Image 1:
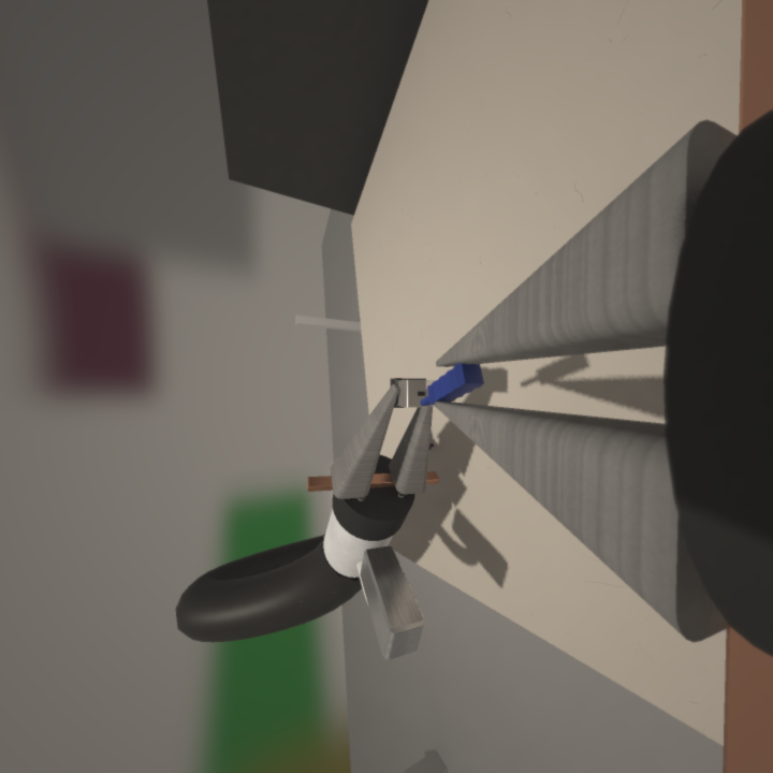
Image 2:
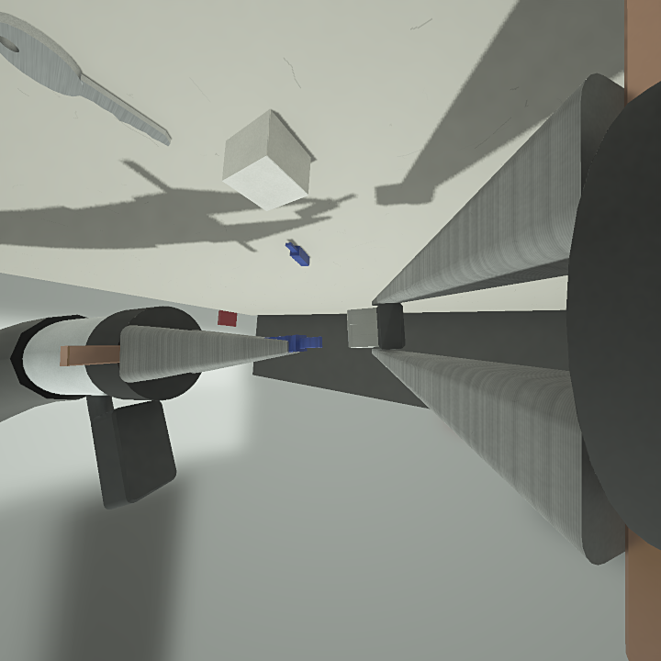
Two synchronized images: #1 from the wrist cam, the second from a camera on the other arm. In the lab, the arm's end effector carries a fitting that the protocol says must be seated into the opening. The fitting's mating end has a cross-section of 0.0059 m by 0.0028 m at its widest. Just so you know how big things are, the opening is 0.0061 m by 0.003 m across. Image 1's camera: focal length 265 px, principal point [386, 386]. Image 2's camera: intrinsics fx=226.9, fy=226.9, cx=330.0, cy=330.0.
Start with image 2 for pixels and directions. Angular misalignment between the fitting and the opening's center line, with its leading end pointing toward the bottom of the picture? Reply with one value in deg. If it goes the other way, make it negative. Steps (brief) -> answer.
Leading end at [320, 342]
20 mm back along its center line: [293, 343]
If it were straight, that would be at [287, 343]
The difference has a component of 0.6 px toward the bottom of the picture
At about 1.72 px/mm, that's 0.6 / 1.72 = 0.3 mm
Its rear end leans asin(0.3 / 20) = 1° that way, so its leading end points toward the top of the picture
Final answer: -1
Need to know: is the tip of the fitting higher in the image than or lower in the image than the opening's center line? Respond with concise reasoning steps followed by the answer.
Leading end at [320, 342], opening at [350, 330]
Gap along the axis ≈ 15.7 mm
Pushed straight in, it lands at [349, 340]
Its miss has a component of 10.5 px toward the bottom of the picture
Scale that way ≈ 1.86 px/mm
Offset = 10.5 / 1.86 = 5.6 mm
Final answer: lower
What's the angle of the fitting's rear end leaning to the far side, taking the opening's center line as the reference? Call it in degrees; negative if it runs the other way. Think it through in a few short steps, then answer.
Leading end at [320, 342]
20 mm back along its center line: [293, 343]
If it were straight, that would be at [287, 343]
The difference has a component of 4.9 px to the far side
At about 0.73 px/mm, that's 4.9 / 0.73 = 6.7 mm
Its rear end leans asin(6.7 / 20) = 20° that way, so its leading end points to the near side
Final answer: 20
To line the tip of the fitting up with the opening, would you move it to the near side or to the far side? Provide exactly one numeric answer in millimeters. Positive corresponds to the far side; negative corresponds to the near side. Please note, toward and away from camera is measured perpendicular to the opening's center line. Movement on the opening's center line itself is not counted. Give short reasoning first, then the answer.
Image 2: leading end at [320, 342], opening at [350, 330]
Image 1: leading end at [424, 403], opening at [422, 393]
Let g be the gap along the axis, d the offset away from image 2's camera, and s the offset downward in image 2
s ≈ 5.7 mm
In image 2 it looks 16.3 mm out along the axis: 0.99 g - 0.16 d = 16.3
In image 1 it looks 5.1 mm across the axis (down is positive): -1.0 d + 0.01 s = 5.1
Solving: g = 15.6 mm, d = -5.0 mm
Final answer: 5.0
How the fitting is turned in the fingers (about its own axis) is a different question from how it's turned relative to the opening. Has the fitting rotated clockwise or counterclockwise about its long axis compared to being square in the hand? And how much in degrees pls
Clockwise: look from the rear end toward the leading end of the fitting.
0°
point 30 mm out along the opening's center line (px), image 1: [448, 395]
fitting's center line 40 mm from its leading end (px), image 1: [467, 376]
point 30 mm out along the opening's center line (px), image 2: [299, 333]
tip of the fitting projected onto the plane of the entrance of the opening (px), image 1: [413, 401]
